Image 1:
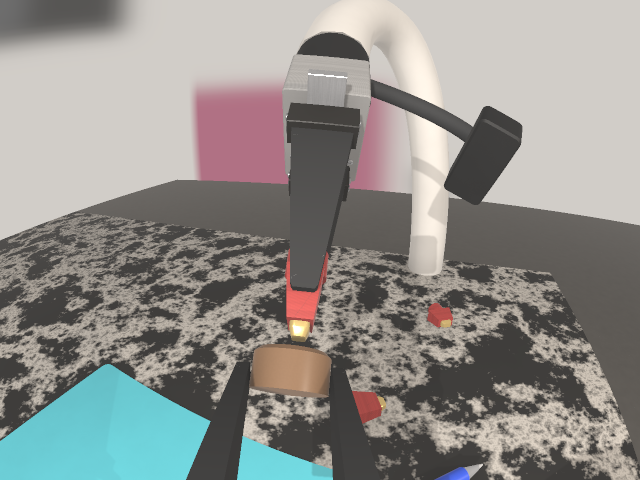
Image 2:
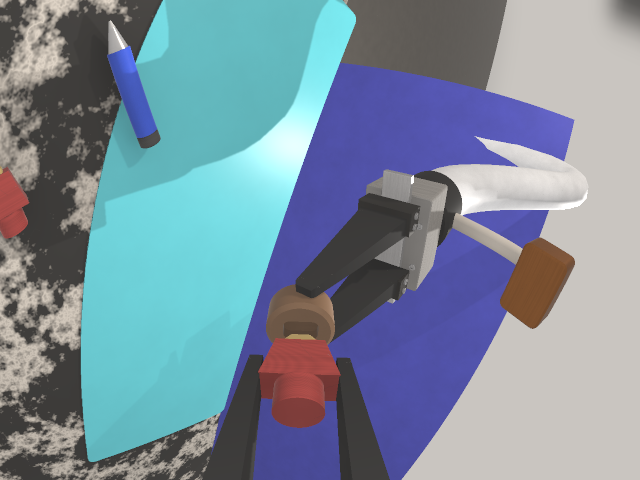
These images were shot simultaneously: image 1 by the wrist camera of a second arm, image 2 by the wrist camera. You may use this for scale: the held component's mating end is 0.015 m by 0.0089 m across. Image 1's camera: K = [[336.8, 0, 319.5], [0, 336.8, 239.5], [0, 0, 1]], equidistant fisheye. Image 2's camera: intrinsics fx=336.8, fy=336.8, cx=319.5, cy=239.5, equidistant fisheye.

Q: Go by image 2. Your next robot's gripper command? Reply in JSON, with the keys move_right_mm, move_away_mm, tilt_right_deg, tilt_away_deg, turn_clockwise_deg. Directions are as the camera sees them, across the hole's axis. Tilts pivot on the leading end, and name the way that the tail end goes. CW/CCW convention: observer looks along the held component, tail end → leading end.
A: {"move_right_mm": 0.0, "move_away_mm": 0.0, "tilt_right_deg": 0, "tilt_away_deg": 0, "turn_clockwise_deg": 0}
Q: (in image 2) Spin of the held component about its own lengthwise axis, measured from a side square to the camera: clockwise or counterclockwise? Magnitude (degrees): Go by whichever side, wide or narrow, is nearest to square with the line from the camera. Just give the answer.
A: 0.0 deg
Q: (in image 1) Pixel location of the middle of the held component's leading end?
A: x=298, y=338
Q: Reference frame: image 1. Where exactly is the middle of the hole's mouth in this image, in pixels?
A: x=296, y=352
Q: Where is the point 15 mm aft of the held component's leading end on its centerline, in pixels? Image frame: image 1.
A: x=302, y=307
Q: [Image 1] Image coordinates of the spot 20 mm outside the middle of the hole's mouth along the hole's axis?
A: x=301, y=310
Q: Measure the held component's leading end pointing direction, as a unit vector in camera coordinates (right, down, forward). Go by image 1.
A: [-0.09, 0.85, -0.51]
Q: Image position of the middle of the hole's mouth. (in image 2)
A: x=300, y=330
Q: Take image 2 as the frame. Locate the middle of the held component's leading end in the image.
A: x=300, y=339
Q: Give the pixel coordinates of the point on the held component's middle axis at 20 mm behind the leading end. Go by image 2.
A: x=299, y=370
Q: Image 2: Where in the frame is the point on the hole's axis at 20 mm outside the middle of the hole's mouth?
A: x=299, y=359
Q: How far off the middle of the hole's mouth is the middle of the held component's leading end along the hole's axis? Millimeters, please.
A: 6.4 mm
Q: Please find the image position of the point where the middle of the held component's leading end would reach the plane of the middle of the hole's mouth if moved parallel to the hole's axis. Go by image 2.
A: x=300, y=330
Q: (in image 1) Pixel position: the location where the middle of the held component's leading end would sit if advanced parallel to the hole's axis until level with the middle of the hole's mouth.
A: x=296, y=352
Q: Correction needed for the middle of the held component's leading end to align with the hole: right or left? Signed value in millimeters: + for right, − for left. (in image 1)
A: 0.0
